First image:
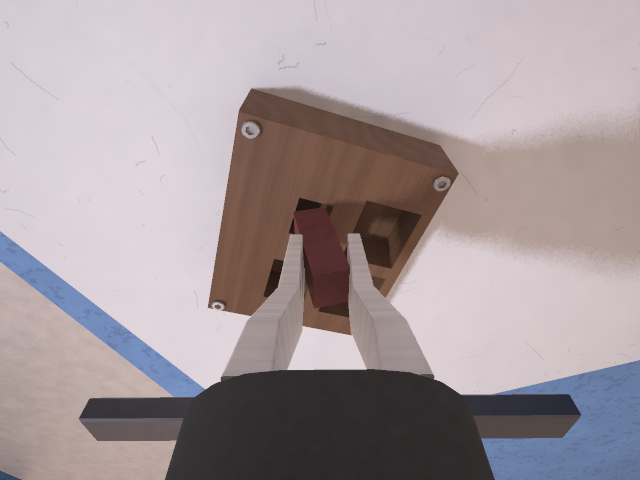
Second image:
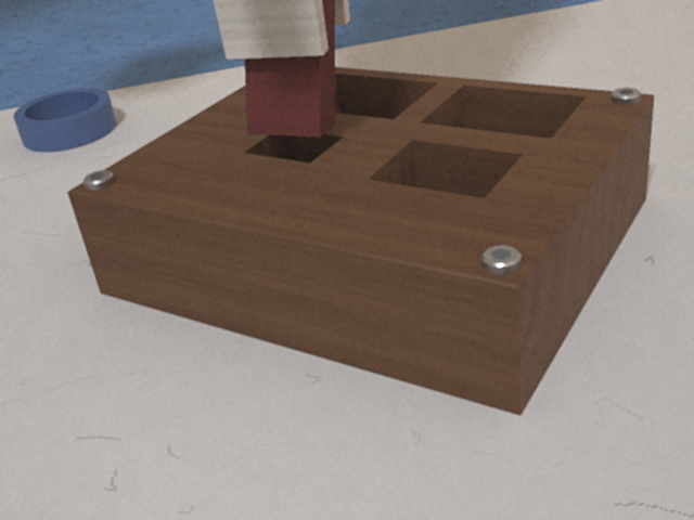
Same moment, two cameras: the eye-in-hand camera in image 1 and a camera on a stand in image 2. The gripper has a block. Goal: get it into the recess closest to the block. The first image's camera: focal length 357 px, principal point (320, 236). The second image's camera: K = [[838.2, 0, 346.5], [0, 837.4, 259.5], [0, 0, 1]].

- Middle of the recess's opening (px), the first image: (310, 220)
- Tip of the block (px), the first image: (309, 225)
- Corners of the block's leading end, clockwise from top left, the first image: (293, 211), (324, 206), (324, 238), (295, 243)
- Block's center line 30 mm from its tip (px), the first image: (326, 274)
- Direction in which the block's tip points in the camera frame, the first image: [-0.23, -0.63, 0.74]
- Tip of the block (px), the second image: (292, 130)
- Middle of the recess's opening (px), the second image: (293, 144)
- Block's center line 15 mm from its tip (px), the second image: (290, 67)
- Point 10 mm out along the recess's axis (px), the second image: (287, 106)
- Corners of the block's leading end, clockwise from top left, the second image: (247, 133), (266, 123), (335, 127), (320, 137)
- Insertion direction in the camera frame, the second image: [0.12, 0.84, 0.52]
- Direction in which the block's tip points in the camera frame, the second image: [0.00, 0.94, 0.33]
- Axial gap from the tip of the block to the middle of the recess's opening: 3.9 mm
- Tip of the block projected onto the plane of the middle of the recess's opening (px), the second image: (294, 145)
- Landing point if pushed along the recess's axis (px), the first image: (309, 220)

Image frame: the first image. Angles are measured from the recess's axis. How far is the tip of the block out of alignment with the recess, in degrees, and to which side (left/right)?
14 degrees, left

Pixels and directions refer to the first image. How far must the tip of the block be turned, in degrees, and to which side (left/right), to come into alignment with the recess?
14 degrees, right

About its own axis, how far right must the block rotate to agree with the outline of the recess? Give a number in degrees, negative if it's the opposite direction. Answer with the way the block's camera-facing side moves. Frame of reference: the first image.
18

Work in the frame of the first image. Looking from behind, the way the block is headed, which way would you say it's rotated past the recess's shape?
Counterclockwise.

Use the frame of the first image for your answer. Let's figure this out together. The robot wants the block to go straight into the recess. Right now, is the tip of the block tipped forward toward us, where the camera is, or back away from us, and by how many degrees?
Forward toward us, 3 degrees.

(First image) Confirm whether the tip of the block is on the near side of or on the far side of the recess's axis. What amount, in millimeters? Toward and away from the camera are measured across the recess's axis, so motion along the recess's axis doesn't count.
Far side, 0.3 mm

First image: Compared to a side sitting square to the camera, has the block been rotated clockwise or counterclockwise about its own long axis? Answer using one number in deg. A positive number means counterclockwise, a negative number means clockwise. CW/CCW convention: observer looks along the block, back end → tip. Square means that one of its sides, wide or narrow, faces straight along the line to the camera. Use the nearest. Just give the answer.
-13
